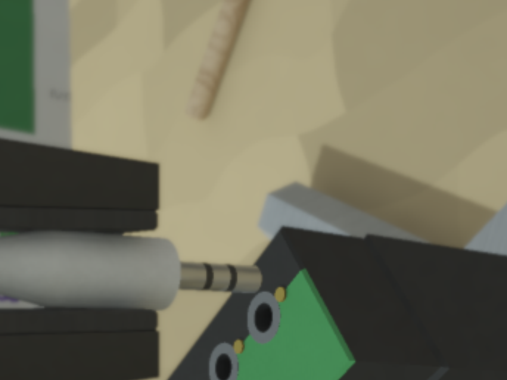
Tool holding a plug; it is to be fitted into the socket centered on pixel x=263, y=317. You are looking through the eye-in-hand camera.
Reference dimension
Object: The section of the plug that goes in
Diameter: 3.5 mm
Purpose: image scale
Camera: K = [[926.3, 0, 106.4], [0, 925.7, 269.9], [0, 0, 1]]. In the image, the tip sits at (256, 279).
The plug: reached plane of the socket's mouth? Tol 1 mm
no
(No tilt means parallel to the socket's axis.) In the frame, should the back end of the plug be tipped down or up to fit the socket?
up
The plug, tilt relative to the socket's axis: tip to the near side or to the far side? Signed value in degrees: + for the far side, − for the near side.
-1
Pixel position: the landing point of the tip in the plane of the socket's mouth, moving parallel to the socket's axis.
(312, 286)
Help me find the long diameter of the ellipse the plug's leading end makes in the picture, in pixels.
19
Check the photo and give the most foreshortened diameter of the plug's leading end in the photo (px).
12
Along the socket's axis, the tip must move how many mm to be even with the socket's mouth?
9.2 mm
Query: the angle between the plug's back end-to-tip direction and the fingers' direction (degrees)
7
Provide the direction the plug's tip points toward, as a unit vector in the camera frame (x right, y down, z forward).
[0.89, 0.05, 0.46]
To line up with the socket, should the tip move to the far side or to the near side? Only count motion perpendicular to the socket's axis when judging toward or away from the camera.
far side
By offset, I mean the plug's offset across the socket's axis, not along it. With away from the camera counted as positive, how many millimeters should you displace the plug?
9.5 mm
